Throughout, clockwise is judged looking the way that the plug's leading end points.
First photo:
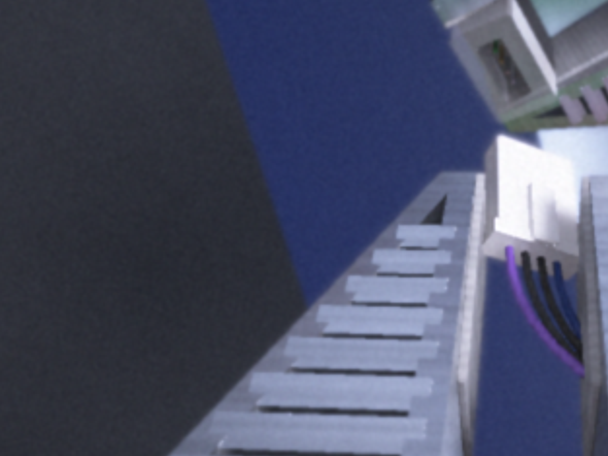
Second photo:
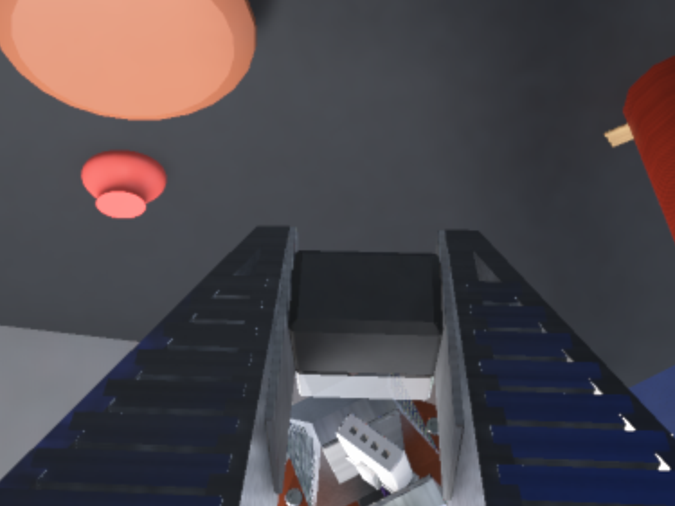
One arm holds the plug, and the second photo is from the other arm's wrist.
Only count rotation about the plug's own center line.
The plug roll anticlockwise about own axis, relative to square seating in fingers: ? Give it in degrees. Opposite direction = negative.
-28
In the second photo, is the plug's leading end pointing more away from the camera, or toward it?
toward
